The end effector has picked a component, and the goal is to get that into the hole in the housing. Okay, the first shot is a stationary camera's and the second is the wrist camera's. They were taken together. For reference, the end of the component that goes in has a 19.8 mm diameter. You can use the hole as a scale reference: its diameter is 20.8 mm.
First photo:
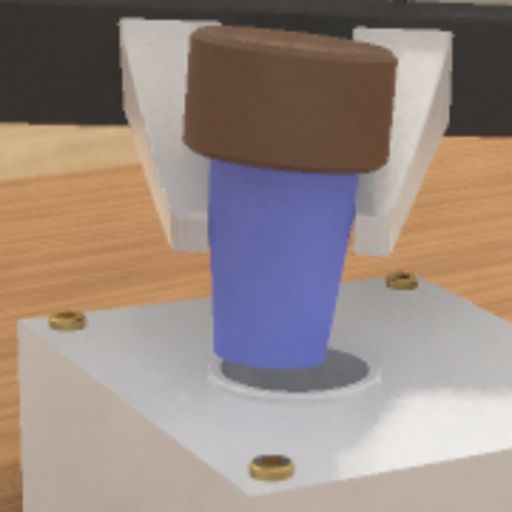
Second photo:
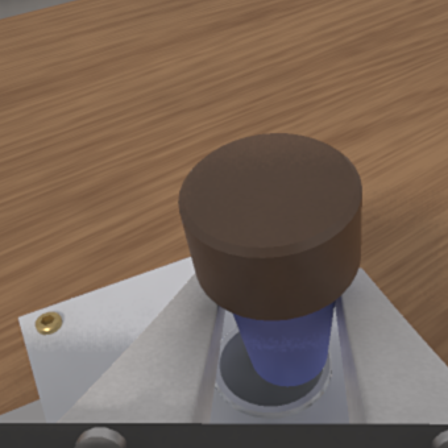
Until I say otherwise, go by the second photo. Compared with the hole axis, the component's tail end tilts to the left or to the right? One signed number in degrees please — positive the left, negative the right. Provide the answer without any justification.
4

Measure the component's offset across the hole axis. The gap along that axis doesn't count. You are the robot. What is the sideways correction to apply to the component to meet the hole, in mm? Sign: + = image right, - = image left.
-3.5 mm

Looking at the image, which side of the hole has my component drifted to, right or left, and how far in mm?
Right, 3.5 mm

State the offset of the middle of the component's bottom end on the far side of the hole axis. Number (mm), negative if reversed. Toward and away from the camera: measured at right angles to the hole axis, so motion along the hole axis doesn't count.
0.6

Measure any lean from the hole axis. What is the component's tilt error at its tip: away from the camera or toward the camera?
The tip is off by 4° away from the camera.
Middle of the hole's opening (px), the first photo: x=295, y=367
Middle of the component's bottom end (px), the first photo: x=269, y=354
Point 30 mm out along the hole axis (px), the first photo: x=298, y=160
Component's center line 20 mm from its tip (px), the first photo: x=281, y=215
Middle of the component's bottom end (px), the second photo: x=289, y=352
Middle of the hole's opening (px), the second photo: x=271, y=361
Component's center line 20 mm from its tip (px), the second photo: x=281, y=287
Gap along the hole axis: 2.1 mm
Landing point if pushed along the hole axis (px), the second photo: x=289, y=358
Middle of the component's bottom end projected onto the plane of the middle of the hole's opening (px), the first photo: x=269, y=368

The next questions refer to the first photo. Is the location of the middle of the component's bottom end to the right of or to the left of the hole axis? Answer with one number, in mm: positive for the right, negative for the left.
-3.5

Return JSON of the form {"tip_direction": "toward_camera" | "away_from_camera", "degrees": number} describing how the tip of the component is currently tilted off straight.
{"tip_direction": "toward_camera", "degrees": 4}

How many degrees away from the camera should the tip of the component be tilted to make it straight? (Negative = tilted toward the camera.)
4°
